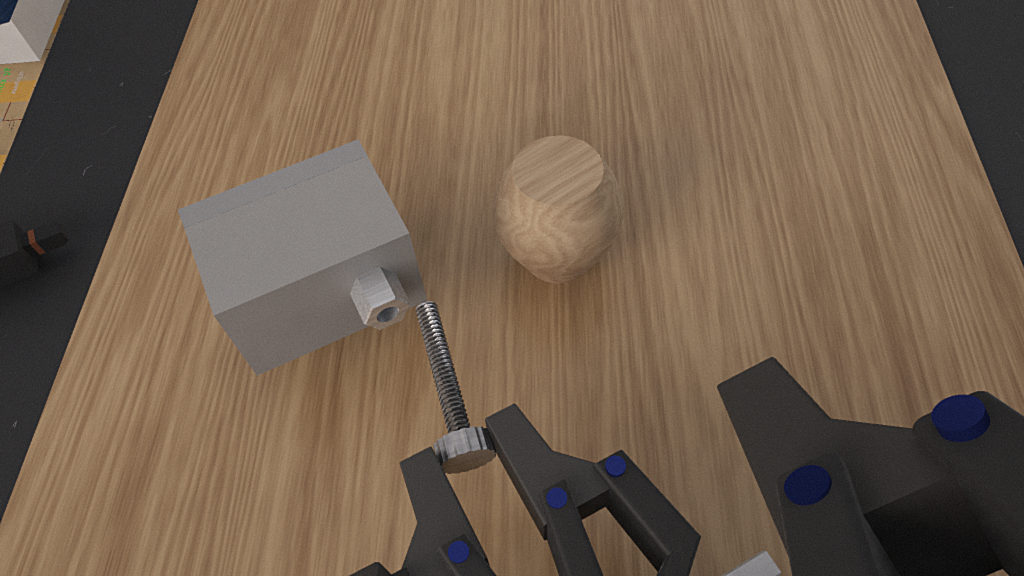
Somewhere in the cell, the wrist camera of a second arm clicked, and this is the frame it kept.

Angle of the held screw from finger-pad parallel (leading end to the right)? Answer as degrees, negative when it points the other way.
12
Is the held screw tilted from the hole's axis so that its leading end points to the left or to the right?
Right
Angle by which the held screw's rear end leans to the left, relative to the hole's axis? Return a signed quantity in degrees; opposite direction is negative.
11
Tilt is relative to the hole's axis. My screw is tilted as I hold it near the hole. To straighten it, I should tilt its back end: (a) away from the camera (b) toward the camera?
b
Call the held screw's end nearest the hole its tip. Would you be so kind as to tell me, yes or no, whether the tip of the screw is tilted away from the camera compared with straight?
No
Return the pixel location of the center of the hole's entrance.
(387,314)
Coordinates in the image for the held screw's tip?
(426,306)
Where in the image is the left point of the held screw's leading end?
(415,309)
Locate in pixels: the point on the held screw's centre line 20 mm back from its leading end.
(443,372)
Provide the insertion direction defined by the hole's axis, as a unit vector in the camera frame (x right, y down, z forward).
[-0.45, -0.74, 0.51]
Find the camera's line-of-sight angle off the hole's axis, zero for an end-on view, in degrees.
57
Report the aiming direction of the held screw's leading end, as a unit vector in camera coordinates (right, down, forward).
[-0.28, -0.83, 0.49]
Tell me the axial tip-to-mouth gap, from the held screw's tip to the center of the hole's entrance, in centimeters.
0.27
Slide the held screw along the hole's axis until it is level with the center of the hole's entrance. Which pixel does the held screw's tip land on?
(422,299)
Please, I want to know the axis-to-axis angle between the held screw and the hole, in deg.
11
